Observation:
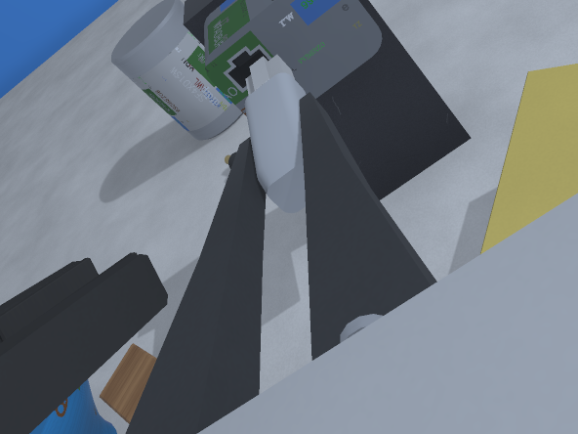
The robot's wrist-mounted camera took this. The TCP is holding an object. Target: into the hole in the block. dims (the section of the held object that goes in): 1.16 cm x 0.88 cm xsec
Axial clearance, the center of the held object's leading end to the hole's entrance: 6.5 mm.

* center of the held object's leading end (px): (268, 74)
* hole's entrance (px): (250, 68)
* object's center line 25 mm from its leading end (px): (280, 118)
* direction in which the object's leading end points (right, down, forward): [-0.14, -0.46, 0.88]
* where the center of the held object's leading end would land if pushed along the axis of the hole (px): (265, 64)
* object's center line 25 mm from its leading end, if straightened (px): (279, 118)
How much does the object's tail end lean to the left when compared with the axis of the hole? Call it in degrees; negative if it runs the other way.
-0.5
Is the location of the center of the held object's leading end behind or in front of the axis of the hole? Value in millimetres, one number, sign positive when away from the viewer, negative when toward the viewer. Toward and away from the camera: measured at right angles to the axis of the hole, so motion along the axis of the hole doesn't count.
-0.3
